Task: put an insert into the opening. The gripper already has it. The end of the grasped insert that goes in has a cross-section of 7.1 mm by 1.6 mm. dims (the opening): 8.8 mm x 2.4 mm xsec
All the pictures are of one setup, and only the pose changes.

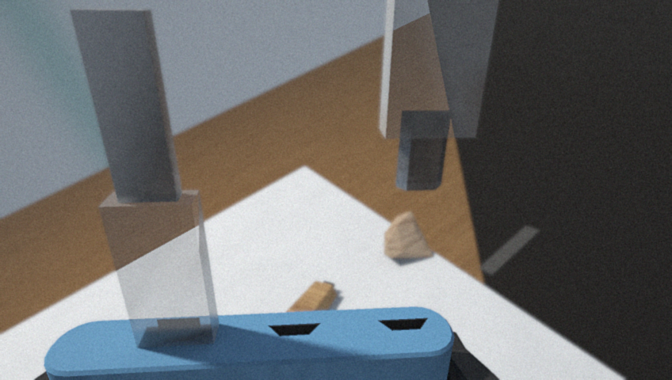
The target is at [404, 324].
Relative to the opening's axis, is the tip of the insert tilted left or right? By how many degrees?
0°
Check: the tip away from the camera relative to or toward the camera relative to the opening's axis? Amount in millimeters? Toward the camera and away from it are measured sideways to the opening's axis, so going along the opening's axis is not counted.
0.0 mm
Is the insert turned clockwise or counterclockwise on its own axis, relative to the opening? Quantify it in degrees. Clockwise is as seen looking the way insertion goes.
0°
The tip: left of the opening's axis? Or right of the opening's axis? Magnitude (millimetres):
0.0 mm
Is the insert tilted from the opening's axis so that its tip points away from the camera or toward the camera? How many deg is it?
0°
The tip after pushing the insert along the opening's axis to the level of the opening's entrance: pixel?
[404, 324]

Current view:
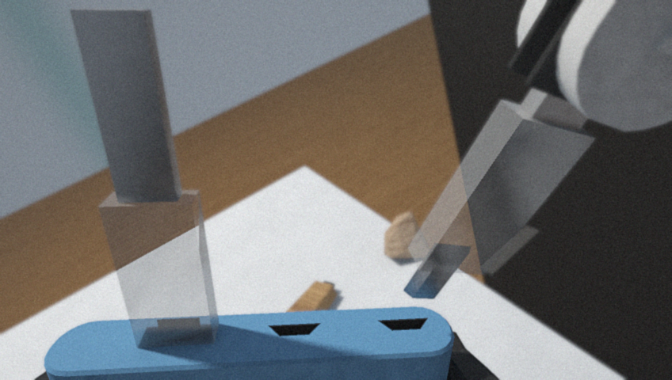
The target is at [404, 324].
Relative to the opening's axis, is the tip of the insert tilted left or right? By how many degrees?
Left, 21°
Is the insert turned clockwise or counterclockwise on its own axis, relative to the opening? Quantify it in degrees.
Counterclockwise, 11°
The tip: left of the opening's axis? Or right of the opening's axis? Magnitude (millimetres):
Right, 2.3 mm
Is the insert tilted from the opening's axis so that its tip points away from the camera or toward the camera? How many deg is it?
Away, 4°
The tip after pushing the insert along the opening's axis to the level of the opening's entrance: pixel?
[417, 324]

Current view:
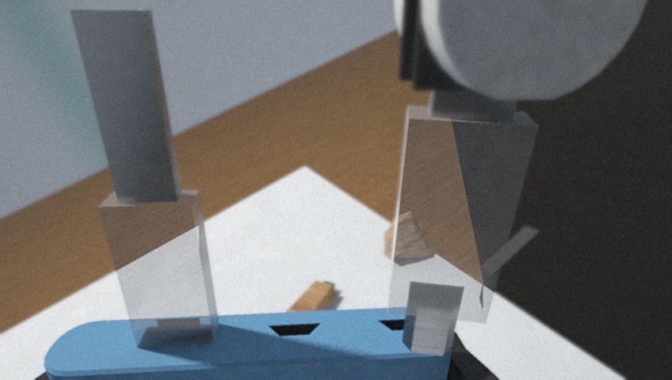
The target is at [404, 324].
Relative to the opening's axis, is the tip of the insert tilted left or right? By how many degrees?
Left, 1°
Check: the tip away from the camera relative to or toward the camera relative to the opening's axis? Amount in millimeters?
Toward, 11.5 mm
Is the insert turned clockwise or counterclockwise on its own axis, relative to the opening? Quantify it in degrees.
Clockwise, 12°
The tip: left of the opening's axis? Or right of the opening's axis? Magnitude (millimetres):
Right, 3.9 mm
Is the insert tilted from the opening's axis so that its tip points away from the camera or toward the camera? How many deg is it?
Away, 2°
